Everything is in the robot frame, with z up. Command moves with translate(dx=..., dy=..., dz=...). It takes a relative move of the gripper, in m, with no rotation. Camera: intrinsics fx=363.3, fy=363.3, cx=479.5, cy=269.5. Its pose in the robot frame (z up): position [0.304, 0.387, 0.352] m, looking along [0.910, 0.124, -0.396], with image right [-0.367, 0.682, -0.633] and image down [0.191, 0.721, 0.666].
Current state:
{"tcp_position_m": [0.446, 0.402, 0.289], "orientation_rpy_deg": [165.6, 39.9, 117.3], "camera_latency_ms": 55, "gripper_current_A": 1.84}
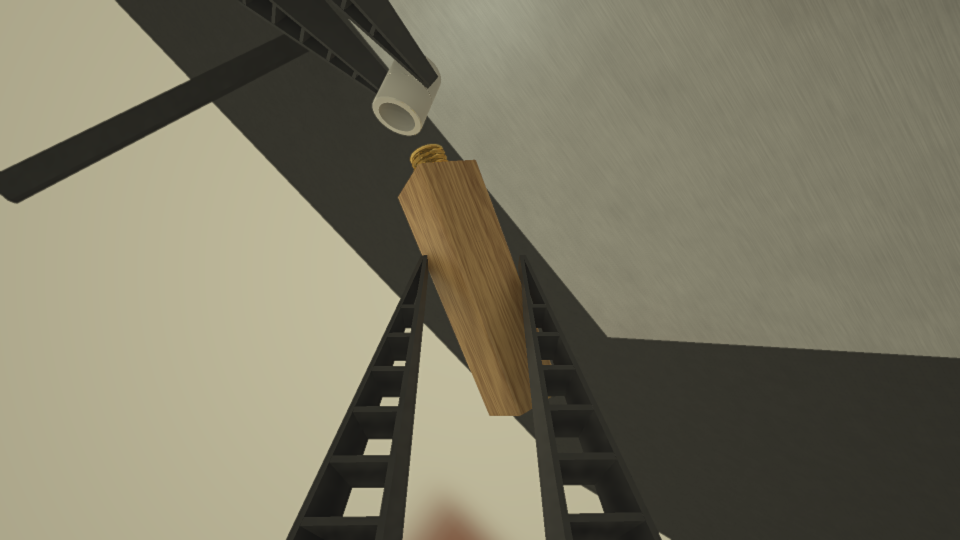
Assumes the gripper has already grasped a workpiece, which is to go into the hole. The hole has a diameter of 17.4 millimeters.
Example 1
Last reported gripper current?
1.84 A

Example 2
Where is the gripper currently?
[0.446, 0.402, 0.289]
